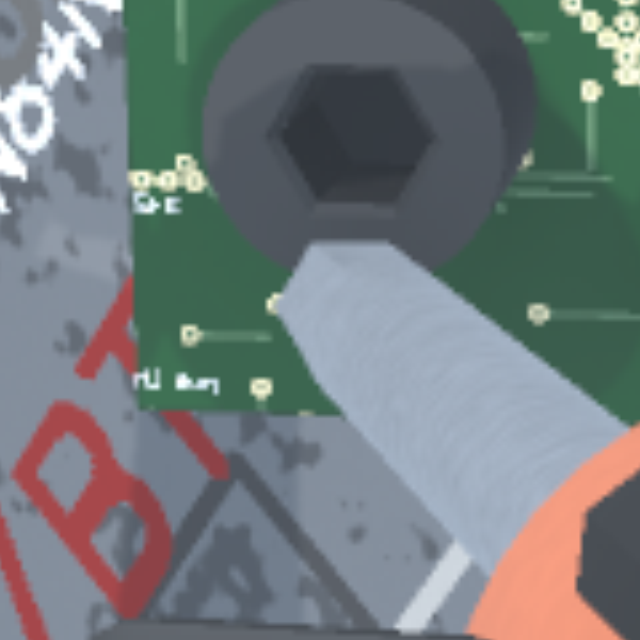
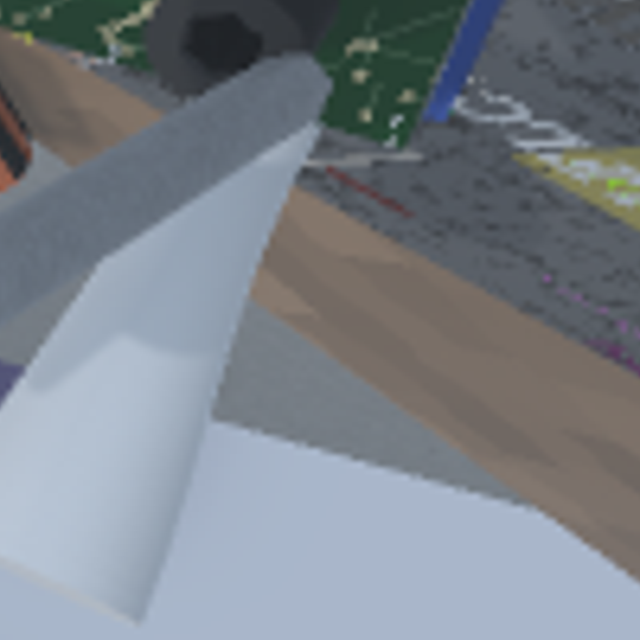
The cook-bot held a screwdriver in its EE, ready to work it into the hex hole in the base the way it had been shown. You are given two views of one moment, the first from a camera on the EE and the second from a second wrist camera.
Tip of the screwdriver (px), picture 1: (348, 304)
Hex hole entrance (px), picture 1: (352, 141)
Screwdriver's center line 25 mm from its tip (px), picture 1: (438, 389)
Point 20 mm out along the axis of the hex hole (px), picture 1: (244, 263)
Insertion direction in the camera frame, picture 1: [0.05, -0.26, 0.96]
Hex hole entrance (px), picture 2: (222, 47)
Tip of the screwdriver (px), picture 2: (294, 86)
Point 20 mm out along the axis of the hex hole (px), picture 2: (130, 190)
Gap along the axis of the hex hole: 2.4 mm
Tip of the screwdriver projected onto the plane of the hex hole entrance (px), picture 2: (304, 69)
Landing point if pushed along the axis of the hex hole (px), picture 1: (359, 289)

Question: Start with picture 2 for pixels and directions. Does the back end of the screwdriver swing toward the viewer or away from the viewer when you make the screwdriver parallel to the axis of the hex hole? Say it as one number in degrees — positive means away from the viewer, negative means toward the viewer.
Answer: +17.8

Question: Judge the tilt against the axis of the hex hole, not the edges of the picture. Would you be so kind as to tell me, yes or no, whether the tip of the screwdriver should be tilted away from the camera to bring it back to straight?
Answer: No

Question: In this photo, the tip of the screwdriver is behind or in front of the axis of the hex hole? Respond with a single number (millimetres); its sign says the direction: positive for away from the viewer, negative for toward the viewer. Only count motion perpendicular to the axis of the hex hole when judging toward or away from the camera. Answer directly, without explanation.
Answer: -1.4

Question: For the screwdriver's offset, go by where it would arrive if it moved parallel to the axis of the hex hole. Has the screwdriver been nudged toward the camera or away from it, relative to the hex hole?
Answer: Toward it

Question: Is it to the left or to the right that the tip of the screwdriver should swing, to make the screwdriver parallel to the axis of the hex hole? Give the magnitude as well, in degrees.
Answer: 11.7 degrees left

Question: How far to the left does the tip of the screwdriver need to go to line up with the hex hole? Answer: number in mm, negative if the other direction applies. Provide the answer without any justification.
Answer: +6.4

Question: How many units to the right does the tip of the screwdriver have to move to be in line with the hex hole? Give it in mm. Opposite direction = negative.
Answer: -6.4

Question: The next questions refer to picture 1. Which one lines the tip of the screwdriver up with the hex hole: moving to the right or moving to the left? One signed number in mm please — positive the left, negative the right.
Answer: 0.0

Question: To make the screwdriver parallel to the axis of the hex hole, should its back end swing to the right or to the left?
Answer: Left

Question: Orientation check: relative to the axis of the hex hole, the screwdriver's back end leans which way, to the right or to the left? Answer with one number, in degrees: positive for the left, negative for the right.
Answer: -19.6
